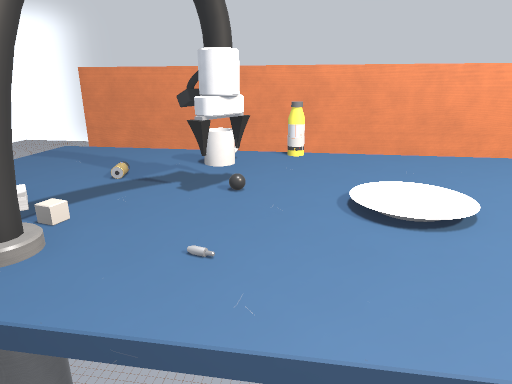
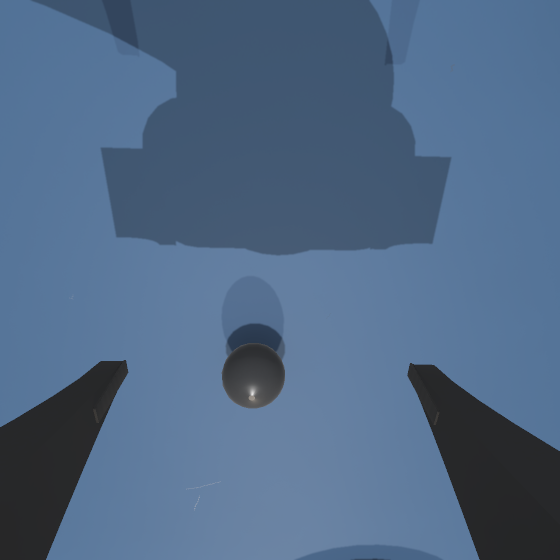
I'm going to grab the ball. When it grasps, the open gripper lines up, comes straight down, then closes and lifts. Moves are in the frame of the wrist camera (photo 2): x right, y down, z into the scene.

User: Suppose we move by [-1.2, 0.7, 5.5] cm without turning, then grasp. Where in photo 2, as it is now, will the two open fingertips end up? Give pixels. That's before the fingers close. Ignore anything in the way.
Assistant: [153, 351] and [338, 354]

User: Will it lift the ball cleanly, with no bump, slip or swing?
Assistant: No
